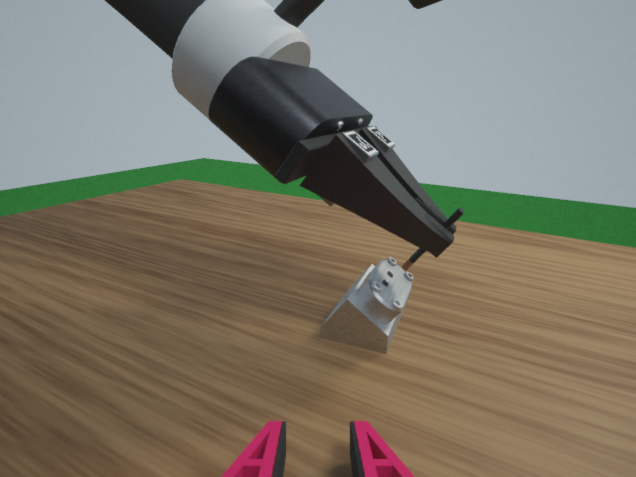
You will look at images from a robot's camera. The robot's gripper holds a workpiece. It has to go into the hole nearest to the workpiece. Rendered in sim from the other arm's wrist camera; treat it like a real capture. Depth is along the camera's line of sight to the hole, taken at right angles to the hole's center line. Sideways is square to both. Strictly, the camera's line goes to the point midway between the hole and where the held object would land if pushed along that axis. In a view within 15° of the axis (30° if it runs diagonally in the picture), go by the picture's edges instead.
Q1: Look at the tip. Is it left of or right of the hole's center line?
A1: Right
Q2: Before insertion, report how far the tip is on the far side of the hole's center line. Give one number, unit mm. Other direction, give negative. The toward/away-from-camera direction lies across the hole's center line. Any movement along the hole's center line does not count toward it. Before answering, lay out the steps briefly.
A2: Tip at [404, 267], hole at [390, 274]
Gap along the axis ≈ 9.8 mm
Pushed straight in, it lands at [392, 279]
Its miss has a component of 1.9 px closer to the camera
Scale that way ≈ 0.76 px/mm
Offset = 1.9 / 0.76 = 2.5 mm
Answer: -2.5
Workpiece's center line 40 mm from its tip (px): [456, 214]
